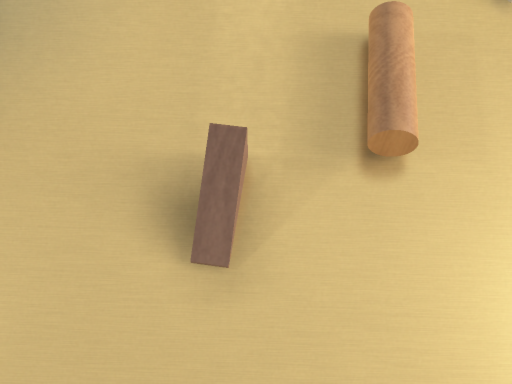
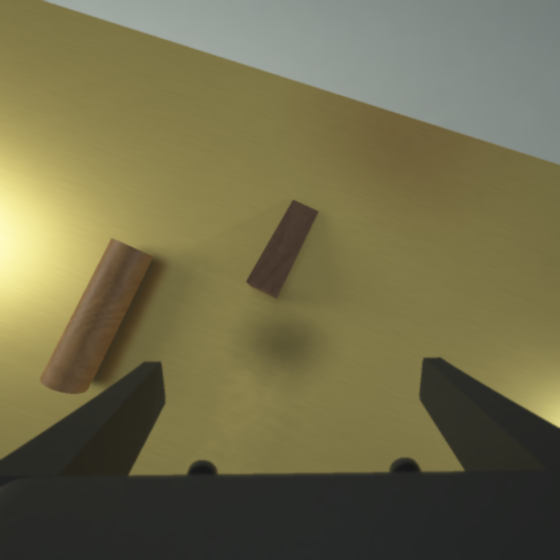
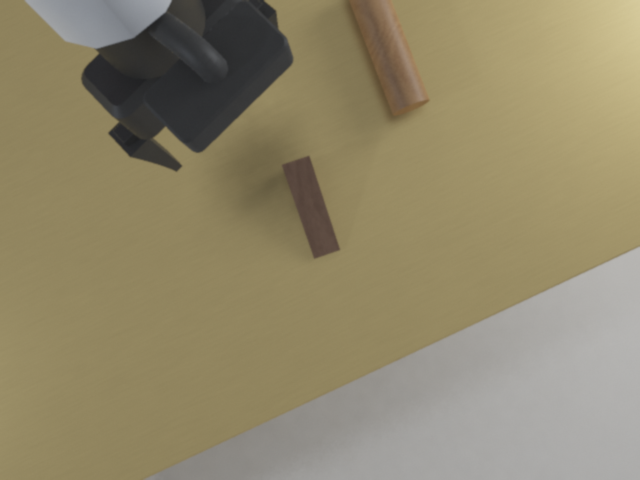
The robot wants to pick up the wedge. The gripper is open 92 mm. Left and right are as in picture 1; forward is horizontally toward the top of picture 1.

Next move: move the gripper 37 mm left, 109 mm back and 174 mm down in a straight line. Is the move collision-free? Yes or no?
No
